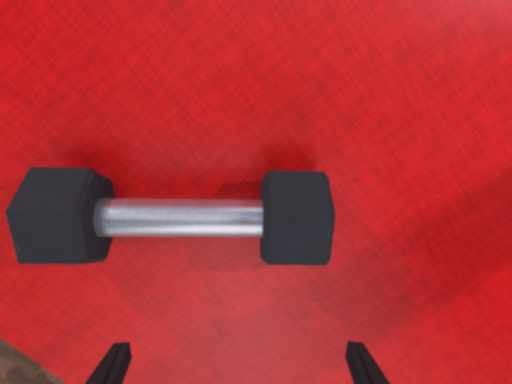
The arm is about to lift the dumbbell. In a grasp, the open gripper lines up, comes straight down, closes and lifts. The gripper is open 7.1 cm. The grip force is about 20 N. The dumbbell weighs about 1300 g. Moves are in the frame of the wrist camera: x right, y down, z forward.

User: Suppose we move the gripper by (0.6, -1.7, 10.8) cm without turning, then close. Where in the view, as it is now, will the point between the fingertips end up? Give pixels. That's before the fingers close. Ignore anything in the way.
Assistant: (257, 246)

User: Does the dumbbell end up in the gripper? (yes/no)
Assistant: no

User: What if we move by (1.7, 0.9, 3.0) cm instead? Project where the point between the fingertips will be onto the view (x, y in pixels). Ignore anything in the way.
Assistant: (283, 338)

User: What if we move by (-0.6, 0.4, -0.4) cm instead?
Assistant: (220, 368)

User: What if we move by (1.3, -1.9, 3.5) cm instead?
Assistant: (274, 267)
